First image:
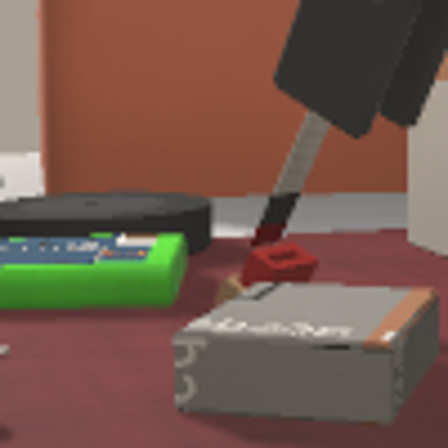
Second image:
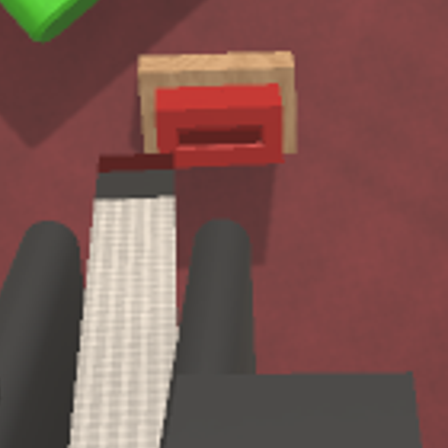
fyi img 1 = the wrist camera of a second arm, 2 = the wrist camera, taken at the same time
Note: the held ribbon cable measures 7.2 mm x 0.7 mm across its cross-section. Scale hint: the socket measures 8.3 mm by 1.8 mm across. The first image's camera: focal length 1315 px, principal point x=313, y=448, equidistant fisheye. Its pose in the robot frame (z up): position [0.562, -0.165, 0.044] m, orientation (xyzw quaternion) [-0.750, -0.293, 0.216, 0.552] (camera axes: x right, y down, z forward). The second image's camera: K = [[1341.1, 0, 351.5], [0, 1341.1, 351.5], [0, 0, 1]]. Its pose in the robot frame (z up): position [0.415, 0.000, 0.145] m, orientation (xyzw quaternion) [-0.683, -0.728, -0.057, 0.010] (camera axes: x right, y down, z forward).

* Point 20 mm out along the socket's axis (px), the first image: x=327, y=157
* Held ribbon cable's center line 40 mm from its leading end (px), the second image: x=127, y=375
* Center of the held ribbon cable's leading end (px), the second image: x=136, y=157
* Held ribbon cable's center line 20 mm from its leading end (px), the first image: x=309, y=140
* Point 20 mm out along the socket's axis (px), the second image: x=225, y=224
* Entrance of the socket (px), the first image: x=285, y=255
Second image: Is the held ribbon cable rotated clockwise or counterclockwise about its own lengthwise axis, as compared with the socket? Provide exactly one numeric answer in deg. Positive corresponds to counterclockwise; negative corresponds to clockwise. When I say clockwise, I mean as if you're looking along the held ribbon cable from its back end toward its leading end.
0
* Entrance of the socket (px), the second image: x=220, y=137
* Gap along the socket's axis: 3.9 mm
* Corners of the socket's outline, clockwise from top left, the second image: x=178, y=130, x=261, y=127, x=261, y=144, x=179, y=147
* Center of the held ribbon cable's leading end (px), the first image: x=264, y=243
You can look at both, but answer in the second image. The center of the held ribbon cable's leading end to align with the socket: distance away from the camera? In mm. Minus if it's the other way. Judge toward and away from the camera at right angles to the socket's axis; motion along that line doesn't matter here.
-0.8
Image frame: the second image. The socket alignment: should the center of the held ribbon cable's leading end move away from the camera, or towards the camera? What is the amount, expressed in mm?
Towards, 0.8 mm
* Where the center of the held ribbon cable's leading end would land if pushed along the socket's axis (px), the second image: x=138, y=142
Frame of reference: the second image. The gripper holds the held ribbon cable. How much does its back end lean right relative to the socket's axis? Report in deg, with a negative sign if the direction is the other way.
+1
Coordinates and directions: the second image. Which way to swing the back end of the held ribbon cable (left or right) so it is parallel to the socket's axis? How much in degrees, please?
Left, 1 degree
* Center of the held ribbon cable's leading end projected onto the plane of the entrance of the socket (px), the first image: x=256, y=262
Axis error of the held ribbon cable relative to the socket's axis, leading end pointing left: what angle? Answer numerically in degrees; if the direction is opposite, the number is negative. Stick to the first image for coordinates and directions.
0
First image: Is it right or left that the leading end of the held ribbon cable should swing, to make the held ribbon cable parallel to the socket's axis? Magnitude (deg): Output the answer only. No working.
0 degrees
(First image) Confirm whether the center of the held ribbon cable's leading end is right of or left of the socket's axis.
Left
